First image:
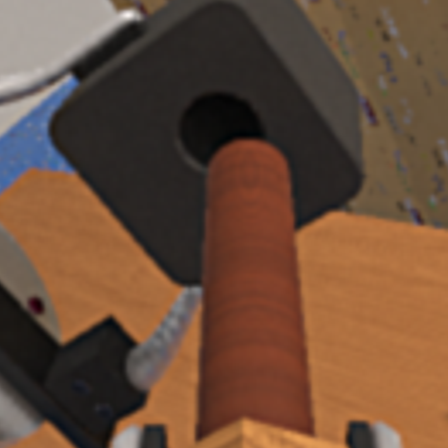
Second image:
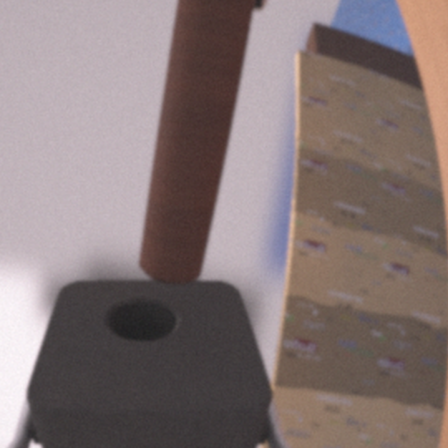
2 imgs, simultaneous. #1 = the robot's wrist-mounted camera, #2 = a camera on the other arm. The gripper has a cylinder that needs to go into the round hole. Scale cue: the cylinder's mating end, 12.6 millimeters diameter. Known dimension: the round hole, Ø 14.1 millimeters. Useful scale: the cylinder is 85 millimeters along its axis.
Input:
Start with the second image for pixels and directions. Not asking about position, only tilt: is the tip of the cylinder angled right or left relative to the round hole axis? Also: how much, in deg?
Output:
Left, 8°

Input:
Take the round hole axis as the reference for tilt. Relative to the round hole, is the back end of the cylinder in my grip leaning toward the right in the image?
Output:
Yes

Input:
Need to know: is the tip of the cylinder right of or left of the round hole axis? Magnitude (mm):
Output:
Right, 5.3 mm

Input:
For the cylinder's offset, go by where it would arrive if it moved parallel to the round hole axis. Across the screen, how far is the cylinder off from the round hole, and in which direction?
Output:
5.3 mm to the right

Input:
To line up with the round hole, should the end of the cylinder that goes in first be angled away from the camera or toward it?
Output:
away

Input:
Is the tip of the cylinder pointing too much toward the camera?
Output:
Yes

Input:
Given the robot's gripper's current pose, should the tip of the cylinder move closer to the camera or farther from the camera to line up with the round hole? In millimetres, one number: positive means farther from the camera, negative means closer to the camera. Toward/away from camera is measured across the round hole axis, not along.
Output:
-3.1
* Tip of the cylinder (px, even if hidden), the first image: (248, 171)
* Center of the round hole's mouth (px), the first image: (220, 134)
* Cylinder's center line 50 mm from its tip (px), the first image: (254, 399)
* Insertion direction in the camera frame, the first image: [0.10, -0.58, 0.81]
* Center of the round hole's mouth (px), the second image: (142, 317)
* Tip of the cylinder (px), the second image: (169, 272)
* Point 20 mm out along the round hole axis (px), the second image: (141, 226)
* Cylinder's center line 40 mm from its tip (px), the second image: (205, 66)
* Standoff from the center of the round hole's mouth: 8.9 mm
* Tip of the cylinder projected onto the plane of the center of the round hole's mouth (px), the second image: (168, 309)
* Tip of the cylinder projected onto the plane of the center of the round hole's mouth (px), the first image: (253, 149)

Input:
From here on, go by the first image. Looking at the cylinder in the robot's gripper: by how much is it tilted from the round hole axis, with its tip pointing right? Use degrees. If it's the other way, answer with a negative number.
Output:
-7

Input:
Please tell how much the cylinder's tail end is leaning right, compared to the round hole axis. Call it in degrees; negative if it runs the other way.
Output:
7
